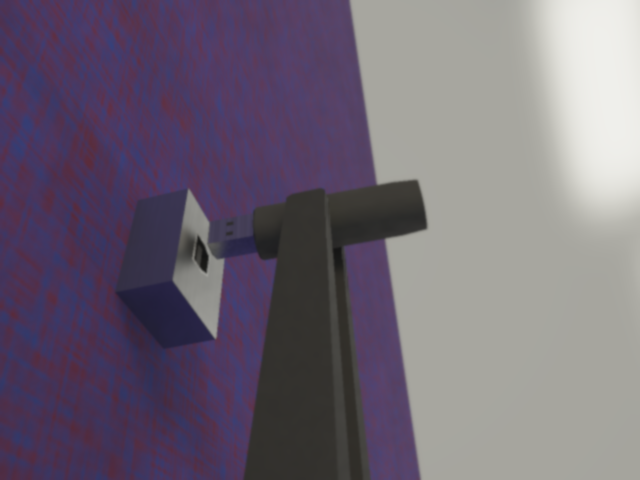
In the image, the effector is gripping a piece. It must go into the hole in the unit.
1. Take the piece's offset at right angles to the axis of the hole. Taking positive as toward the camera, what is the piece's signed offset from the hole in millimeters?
-2.2 mm
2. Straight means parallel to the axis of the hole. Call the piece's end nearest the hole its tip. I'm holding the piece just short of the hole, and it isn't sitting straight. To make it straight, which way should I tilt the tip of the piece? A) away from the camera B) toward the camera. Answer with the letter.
A
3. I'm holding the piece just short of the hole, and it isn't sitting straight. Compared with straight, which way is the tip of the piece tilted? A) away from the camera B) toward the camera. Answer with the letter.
B
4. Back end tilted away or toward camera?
away
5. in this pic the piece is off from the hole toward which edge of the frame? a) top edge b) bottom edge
a
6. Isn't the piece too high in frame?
Yes
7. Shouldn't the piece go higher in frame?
No
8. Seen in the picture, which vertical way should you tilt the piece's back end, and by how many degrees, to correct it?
Up, 2°
